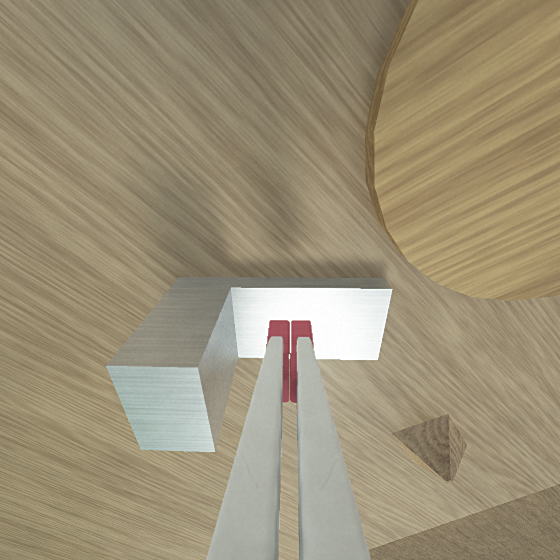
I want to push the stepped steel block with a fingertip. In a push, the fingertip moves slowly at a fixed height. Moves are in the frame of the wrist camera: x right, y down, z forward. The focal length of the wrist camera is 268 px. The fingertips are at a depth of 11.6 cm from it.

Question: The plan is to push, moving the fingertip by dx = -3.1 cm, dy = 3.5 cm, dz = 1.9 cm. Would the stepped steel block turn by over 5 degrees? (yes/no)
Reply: yes
